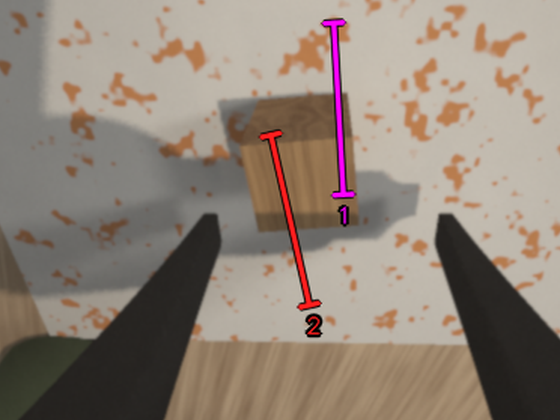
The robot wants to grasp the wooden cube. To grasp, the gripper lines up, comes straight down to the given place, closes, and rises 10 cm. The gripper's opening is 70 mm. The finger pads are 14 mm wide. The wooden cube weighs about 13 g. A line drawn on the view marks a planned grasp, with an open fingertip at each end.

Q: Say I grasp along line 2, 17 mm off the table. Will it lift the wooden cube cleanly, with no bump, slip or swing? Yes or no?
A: No
